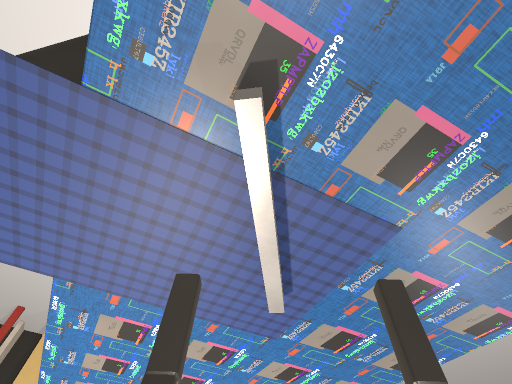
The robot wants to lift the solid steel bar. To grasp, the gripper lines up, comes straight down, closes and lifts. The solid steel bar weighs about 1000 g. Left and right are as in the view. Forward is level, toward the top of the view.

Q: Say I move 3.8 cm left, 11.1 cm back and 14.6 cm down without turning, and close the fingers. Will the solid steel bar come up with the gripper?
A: No.

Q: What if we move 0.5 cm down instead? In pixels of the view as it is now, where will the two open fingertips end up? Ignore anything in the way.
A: (203, 269) and (370, 273)

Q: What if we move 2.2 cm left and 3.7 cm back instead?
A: (163, 326) and (305, 331)

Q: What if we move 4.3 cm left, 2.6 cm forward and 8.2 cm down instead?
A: (148, 128) and (265, 130)

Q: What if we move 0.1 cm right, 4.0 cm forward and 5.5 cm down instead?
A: (214, 124) and (361, 127)

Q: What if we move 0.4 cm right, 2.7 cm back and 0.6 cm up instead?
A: (215, 329) and (372, 334)

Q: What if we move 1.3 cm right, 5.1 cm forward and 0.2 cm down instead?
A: (225, 164) and (465, 168)

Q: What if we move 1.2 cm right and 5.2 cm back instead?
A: (236, 344) and (372, 349)

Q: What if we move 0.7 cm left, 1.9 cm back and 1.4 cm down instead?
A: (196, 278) and (339, 282)
